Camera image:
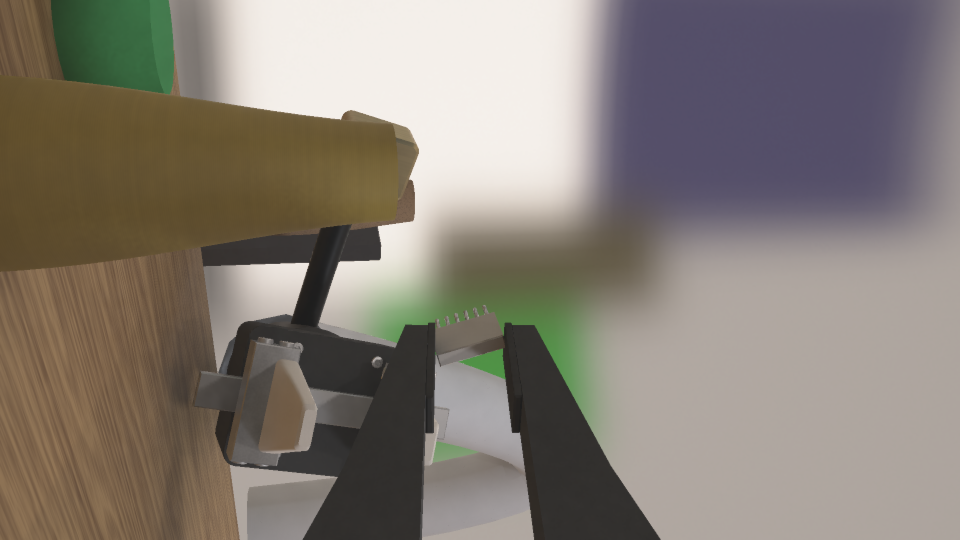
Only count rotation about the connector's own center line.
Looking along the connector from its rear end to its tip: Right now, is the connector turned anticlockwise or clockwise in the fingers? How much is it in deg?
Anticlockwise, 15 degrees
